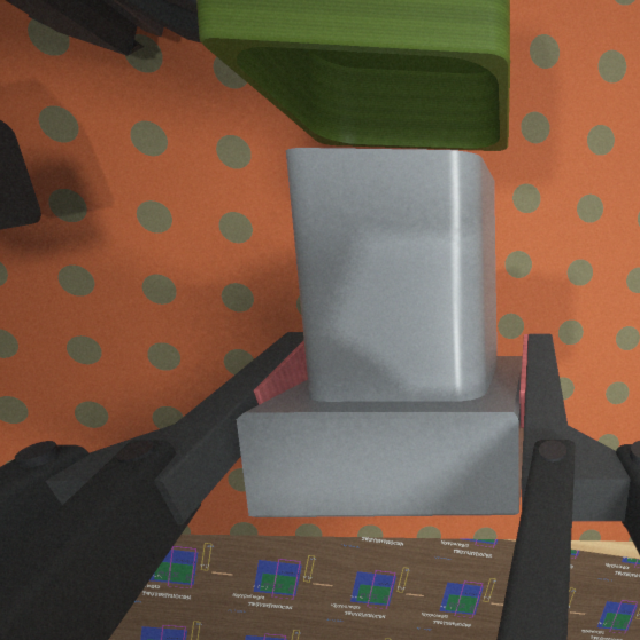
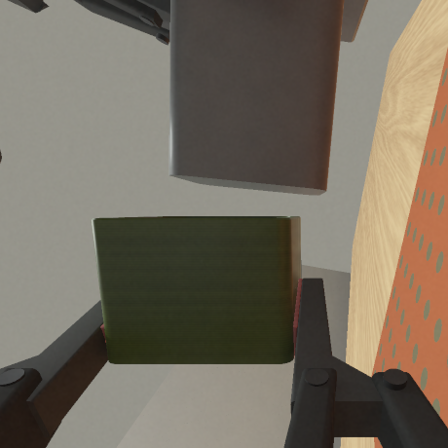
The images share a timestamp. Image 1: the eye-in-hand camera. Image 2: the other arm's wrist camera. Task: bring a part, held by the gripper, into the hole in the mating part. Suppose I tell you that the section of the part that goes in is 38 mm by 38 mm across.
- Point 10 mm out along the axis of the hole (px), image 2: [213, 180]
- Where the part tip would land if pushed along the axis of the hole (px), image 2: [256, 217]
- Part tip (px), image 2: [255, 186]
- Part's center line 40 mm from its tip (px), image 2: [263, 26]
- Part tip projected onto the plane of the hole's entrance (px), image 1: [404, 131]

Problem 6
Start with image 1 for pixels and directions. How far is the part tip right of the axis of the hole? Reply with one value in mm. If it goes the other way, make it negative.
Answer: 2

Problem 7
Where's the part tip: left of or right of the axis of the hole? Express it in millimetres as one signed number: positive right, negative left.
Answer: 2

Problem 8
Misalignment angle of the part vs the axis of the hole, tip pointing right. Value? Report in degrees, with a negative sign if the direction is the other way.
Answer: -1
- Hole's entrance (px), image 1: [393, 110]
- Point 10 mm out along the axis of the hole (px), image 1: [395, 161]
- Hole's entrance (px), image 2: [215, 216]
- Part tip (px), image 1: [405, 169]

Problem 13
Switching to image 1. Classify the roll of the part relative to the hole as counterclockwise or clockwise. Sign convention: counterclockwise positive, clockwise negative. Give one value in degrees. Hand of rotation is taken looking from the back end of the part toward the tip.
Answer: 4

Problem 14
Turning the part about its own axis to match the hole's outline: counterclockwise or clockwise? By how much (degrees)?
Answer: Clockwise, 4°

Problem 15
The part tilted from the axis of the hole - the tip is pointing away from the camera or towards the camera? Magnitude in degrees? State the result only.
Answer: Towards, 5°

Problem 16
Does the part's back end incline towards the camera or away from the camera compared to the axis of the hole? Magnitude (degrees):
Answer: Away, 5°

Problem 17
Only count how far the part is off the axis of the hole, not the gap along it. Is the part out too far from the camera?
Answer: Yes
